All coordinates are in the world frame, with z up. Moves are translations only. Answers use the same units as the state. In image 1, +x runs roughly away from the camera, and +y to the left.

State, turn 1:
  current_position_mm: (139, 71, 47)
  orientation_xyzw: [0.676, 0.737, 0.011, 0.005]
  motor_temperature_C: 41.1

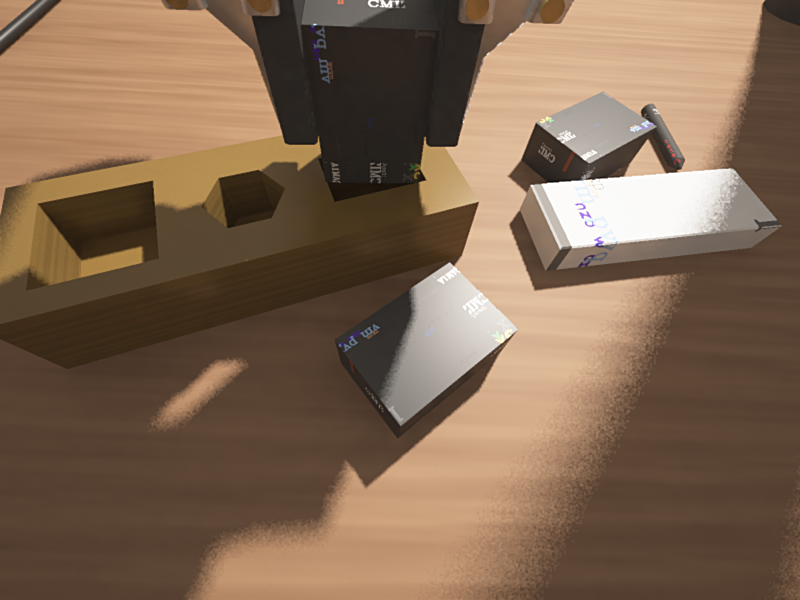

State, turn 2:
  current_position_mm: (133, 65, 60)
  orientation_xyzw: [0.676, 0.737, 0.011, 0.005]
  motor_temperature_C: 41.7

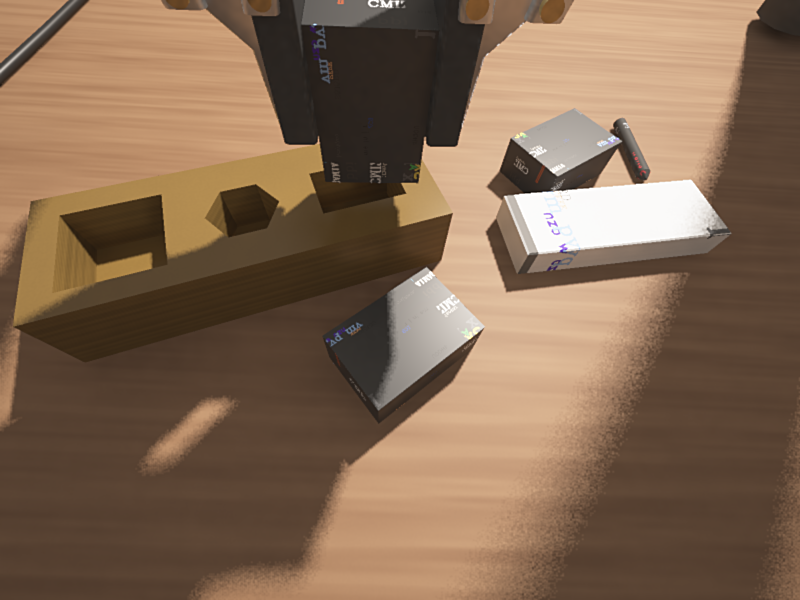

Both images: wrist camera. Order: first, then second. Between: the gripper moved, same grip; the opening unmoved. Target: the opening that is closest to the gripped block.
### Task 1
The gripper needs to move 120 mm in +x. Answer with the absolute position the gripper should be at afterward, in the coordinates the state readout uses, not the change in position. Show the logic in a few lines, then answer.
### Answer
Now at (133, 65, 60)
Move by (120, 0, 0)
x: 133 + 120 = 253
y: 65 + 0 = 65
z: 60 + 0 = 60
Final answer: (253, 65, 60)

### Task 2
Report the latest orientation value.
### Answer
[0.676, 0.737, 0.011, 0.005]
